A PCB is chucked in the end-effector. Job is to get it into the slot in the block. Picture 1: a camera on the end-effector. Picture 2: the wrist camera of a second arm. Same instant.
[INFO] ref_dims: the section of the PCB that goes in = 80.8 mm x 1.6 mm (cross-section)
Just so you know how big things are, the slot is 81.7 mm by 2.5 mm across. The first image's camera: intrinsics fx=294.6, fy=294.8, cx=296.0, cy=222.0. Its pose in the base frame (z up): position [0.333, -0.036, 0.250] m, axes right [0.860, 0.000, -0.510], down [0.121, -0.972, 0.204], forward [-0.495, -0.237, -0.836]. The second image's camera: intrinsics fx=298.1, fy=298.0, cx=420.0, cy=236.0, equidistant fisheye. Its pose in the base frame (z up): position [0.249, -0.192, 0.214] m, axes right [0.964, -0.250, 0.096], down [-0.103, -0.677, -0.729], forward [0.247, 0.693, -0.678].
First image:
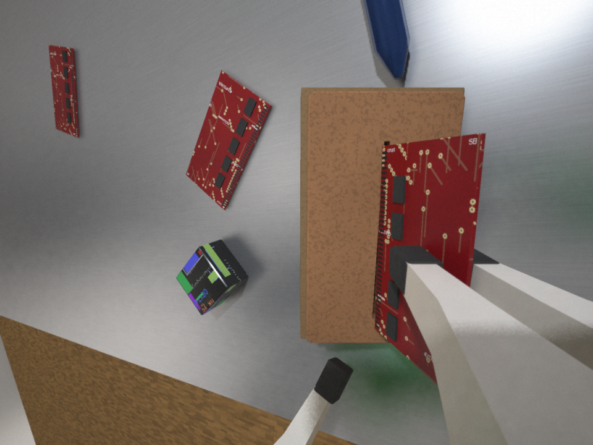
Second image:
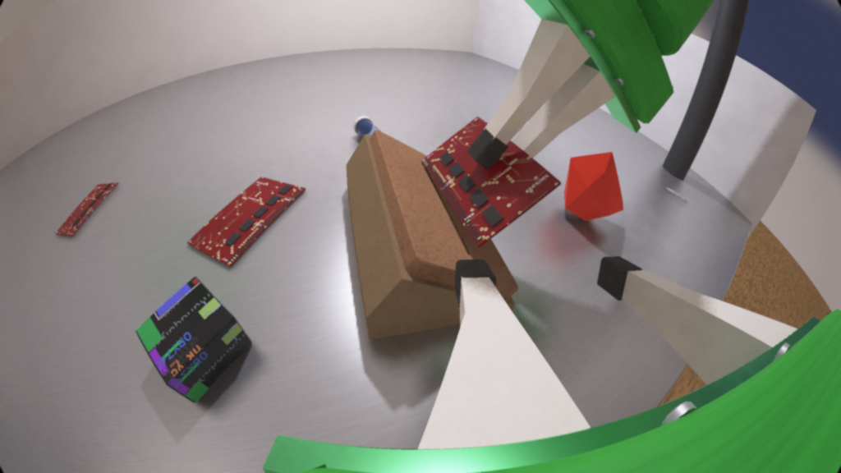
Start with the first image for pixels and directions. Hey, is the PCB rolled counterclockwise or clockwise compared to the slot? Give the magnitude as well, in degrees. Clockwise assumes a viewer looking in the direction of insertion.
0°
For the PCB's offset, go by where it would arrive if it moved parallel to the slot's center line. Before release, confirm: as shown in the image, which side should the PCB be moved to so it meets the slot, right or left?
Right
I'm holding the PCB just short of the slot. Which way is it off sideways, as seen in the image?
Left.
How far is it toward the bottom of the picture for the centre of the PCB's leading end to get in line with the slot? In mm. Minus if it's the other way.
-1.5
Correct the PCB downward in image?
No
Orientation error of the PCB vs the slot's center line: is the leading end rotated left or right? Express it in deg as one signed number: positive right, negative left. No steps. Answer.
-18
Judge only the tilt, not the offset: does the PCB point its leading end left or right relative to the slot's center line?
Left
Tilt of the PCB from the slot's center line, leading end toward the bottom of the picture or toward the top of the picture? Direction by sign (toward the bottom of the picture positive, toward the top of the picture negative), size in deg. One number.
3
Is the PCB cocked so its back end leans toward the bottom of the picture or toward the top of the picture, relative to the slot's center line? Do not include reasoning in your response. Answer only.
Up
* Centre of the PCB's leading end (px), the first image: (379, 242)
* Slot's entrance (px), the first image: (380, 236)
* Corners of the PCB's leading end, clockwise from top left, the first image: (381, 150), (385, 150), (377, 323), (374, 324)
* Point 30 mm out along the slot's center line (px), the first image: (404, 261)
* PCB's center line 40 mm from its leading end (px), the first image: (454, 272)
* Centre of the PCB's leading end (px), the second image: (444, 195)
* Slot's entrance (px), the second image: (441, 199)
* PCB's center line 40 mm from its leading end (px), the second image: (504, 148)
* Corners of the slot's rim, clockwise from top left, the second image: (421, 162), (424, 163), (470, 254), (466, 252)
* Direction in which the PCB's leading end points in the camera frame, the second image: [-0.77, 0.60, 0.22]
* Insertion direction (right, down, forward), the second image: [-0.57, 0.68, 0.46]
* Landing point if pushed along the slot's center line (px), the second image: (440, 200)
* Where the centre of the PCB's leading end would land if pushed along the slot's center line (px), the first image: (377, 239)
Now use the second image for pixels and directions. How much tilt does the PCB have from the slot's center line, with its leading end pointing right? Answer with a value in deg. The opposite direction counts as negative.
-12
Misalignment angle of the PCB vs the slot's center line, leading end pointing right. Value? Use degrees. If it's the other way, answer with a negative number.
-12
